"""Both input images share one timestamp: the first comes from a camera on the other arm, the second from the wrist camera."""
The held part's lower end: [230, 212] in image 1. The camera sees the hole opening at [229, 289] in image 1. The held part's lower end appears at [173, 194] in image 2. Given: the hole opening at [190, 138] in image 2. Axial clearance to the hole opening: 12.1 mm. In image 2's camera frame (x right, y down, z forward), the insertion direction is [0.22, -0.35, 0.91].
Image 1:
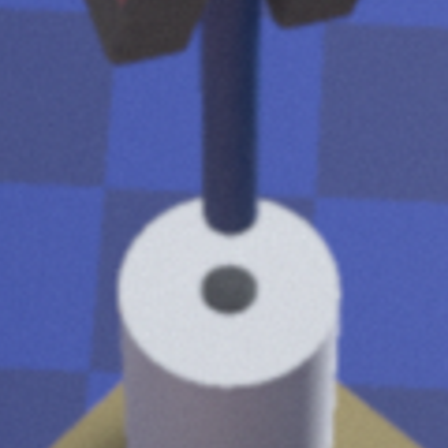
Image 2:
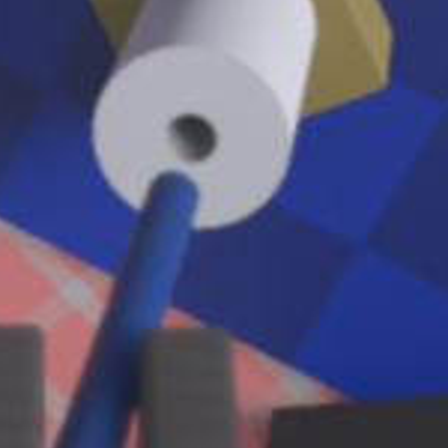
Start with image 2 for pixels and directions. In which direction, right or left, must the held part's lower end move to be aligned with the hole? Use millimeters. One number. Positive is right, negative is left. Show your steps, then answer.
Tip at [173, 194], hole at [190, 138]
Gap along the axis ≈ 12.1 mm
Pushed straight in, it lands at [192, 138]
Its miss has a component of 1.3 px right
Scale that way ≈ 11.01 px/mm
Offset = 1.3 / 11.01 = 0.1 mm
Answer: -0.1
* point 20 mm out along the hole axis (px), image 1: [229, 160]
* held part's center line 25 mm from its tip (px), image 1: [230, 35]
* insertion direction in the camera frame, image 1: [0.03, 0.51, 0.86]
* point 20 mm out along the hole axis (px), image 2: [158, 235]
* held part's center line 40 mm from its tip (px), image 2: [90, 444]
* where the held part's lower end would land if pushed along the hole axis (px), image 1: [230, 289]
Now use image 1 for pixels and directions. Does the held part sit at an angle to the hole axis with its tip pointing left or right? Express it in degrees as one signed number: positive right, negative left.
0
